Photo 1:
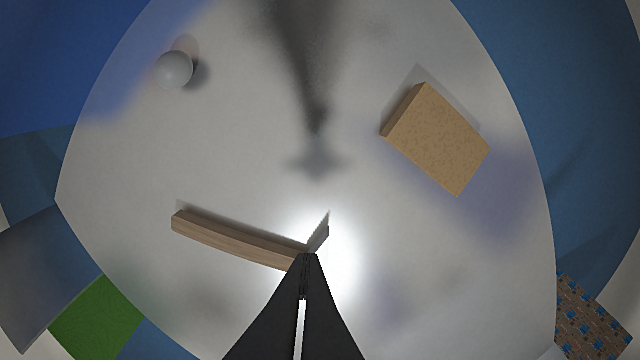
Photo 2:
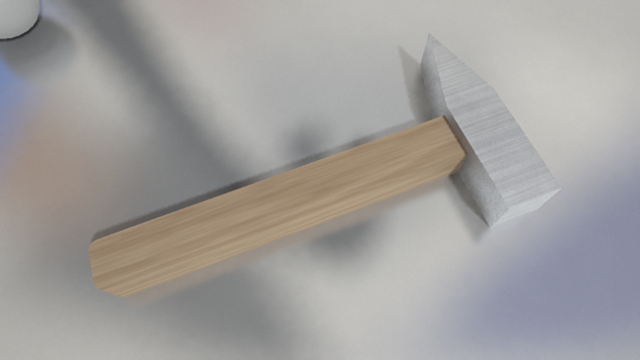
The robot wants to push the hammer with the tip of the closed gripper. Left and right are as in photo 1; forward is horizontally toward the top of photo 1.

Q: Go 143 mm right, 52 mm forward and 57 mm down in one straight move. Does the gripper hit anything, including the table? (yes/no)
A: no
